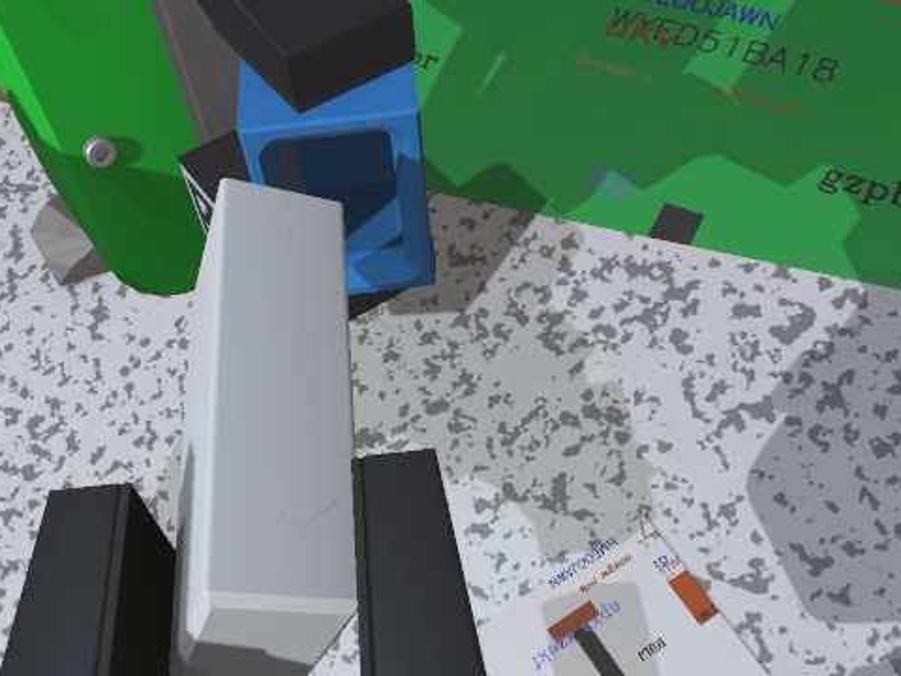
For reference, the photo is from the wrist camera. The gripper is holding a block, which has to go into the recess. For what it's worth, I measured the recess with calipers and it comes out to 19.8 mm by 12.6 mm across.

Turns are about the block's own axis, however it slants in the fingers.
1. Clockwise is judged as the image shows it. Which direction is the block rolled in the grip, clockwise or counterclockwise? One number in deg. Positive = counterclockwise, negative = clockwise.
-25
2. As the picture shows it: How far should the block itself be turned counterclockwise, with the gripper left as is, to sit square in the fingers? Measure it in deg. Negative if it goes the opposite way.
25
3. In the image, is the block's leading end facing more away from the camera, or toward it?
away
